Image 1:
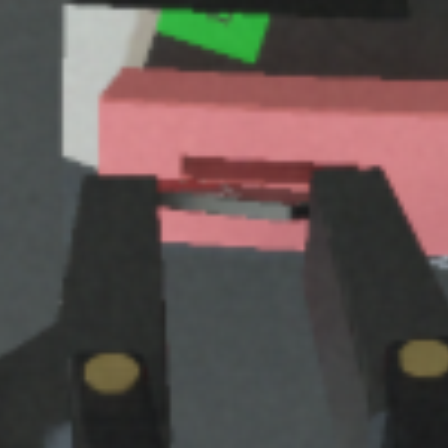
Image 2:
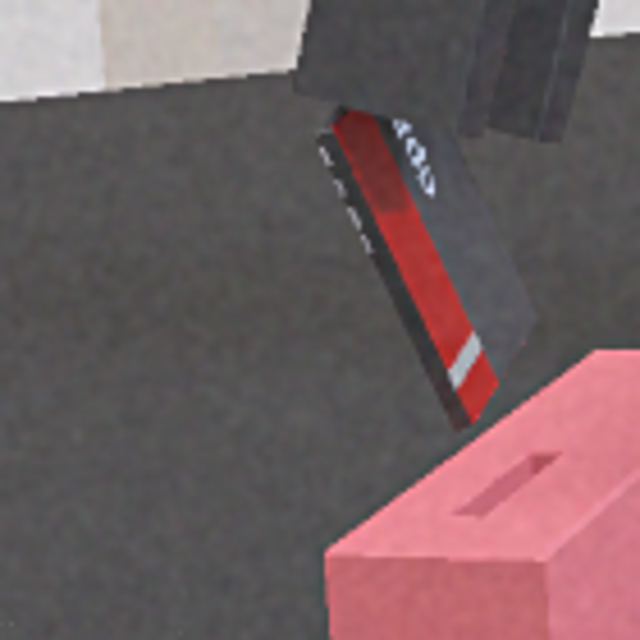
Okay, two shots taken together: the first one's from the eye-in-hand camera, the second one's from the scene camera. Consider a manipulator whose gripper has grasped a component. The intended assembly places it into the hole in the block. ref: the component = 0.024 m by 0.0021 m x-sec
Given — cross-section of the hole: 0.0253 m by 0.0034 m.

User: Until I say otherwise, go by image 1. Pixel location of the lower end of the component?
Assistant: (266, 194)
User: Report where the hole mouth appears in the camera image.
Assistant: (269, 172)
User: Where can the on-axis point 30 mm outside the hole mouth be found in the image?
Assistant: (250, 250)
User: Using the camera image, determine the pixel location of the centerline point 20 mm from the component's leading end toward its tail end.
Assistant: (220, 199)
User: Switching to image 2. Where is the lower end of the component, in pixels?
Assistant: (498, 374)
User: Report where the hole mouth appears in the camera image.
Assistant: (507, 481)
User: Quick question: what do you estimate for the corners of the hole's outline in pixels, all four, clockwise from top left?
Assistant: (448, 515), (531, 449), (563, 450), (482, 516)
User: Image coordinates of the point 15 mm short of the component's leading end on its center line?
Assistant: (435, 239)
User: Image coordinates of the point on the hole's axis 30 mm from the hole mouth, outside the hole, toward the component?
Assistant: (487, 179)
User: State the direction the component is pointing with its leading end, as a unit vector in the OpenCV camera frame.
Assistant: [0.41, 0.86, 0.31]
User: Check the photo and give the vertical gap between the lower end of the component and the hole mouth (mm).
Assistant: 10.7 mm
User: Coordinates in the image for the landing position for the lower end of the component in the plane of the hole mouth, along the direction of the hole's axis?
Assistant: (505, 480)
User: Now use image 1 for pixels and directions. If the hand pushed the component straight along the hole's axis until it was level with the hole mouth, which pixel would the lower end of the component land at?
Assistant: (272, 169)
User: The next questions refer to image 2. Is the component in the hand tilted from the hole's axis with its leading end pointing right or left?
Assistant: right
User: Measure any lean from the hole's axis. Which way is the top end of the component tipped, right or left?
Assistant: It's tipped left.
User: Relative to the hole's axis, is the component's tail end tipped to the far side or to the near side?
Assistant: near side
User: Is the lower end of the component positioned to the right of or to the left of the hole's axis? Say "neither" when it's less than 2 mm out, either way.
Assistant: neither
